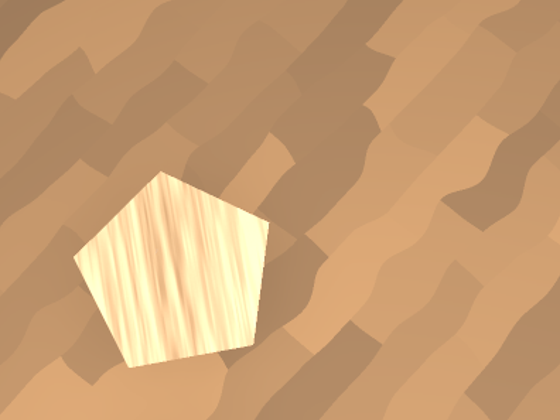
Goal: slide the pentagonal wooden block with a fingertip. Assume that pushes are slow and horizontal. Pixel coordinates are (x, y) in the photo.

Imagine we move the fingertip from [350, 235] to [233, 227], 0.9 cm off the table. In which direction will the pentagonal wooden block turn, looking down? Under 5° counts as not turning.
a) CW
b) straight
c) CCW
c
